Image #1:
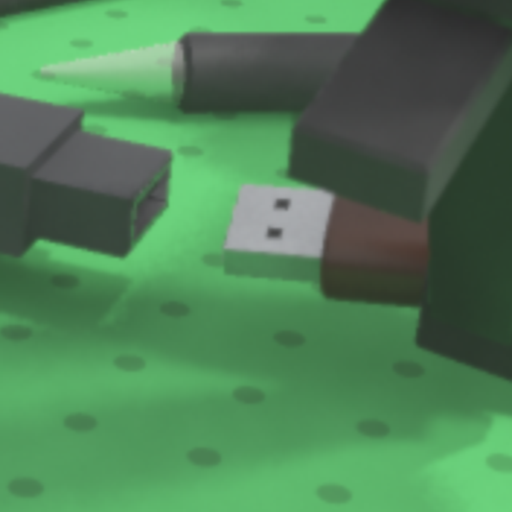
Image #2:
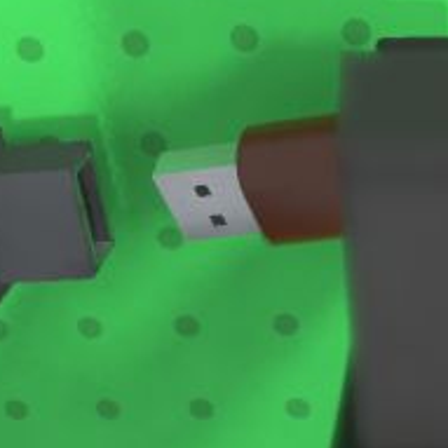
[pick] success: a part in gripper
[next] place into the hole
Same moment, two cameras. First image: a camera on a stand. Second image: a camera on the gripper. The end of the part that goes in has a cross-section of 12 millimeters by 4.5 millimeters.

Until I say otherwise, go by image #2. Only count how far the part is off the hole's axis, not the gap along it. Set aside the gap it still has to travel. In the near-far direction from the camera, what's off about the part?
It's too far from the camera.

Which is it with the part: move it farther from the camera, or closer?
Move it closer to the camera, 1 mm.

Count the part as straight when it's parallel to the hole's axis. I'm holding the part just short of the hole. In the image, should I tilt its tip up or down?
Up

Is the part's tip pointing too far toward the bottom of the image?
Yes

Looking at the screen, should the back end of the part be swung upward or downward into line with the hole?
downward

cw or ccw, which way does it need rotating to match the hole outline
cw

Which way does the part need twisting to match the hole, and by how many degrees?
Clockwise, 16.3°

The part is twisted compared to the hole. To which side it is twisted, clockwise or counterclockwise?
Counterclockwise

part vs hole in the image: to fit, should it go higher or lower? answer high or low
low

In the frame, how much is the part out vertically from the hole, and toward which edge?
1 mm, toward the top edge

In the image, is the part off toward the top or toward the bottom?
Top

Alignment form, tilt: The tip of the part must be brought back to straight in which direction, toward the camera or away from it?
The tip must be brought back 7.5° toward the camera.

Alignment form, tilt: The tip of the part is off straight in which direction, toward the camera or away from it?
The tip is off straight by 7.5° away from the camera.
